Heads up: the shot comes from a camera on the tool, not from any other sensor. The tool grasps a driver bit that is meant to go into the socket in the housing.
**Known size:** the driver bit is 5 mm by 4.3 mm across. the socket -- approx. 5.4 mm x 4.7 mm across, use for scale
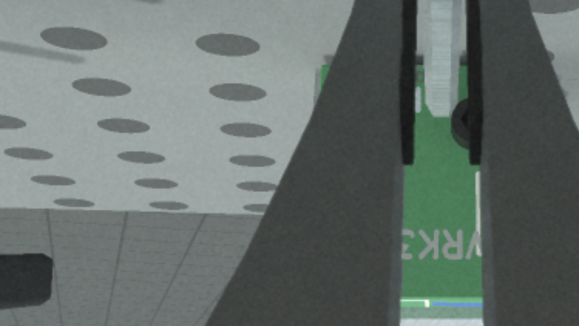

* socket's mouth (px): (474, 119)
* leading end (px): (441, 104)
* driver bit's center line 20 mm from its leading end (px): (441, 60)
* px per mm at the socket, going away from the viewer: 4.9
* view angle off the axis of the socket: 16.9°
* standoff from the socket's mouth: 42 mm
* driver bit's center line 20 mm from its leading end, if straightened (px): (441, 60)
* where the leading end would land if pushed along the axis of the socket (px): (441, 171)

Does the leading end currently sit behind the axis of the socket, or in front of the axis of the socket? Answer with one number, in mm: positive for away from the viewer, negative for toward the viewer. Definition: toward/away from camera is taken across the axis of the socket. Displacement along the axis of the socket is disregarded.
-11

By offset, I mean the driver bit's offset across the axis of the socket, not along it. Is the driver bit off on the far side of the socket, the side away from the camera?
No

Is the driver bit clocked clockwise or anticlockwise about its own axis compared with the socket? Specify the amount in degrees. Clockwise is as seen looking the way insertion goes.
0.3° anticlockwise
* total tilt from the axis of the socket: 0.0°
